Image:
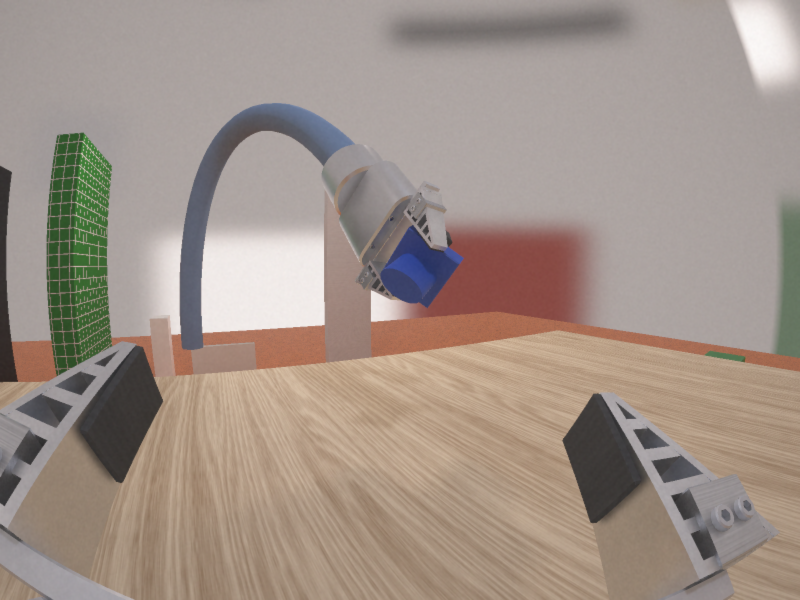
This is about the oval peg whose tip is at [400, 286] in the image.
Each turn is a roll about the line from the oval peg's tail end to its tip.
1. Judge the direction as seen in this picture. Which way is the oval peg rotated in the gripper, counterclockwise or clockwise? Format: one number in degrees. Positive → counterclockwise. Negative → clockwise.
4
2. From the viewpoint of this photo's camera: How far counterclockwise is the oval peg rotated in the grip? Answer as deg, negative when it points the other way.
4
